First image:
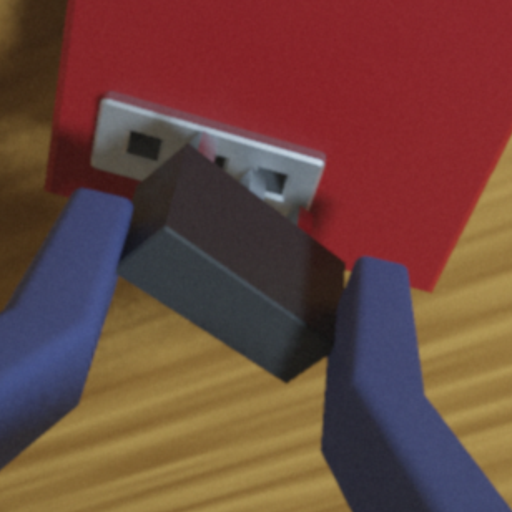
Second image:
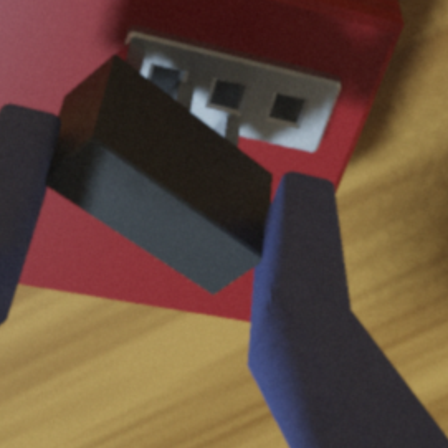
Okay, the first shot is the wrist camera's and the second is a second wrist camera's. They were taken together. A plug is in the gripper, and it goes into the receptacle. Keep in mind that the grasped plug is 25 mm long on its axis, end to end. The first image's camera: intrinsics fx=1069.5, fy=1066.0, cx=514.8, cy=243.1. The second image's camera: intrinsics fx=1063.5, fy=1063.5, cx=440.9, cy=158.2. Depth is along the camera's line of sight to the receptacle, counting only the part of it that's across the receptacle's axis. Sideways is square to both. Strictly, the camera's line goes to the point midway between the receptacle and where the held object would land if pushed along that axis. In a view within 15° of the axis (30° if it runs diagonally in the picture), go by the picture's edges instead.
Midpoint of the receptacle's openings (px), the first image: x=207, y=166
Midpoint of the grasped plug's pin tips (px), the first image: x=253, y=179
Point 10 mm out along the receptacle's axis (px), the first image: x=190, y=219
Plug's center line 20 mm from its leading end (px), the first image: x=234, y=283
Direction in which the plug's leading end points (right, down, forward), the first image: [-0.08, -0.64, 0.76]
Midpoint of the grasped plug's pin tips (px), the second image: x=181, y=90
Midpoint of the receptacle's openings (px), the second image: x=227, y=96
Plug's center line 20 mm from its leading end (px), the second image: x=162, y=194
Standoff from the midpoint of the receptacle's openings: 0.4 mm
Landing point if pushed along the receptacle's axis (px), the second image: x=181, y=88
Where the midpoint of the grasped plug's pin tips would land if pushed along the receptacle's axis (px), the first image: x=254, y=177

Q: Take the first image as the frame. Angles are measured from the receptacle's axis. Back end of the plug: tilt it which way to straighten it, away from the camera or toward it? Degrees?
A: Away from the camera, 5°

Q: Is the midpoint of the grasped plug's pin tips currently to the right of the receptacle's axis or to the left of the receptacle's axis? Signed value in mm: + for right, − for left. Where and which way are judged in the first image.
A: +5.9

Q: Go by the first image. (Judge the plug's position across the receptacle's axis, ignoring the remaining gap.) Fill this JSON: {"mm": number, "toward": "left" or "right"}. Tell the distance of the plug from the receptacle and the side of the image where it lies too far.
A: {"mm": 5.9, "toward": "right"}

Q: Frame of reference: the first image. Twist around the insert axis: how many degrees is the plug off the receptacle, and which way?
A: 29°, clockwise

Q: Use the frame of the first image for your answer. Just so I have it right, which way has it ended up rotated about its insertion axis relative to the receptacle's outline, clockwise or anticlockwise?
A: Clockwise

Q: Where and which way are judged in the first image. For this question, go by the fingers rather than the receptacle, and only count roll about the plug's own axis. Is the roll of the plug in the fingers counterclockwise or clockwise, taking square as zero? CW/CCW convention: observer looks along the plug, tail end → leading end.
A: Clockwise

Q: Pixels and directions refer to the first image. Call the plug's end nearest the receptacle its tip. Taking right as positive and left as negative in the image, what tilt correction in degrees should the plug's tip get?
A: 2°

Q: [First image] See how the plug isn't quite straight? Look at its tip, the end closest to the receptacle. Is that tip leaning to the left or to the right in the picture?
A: Left

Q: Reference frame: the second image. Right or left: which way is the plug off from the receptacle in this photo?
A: It's off to the left.
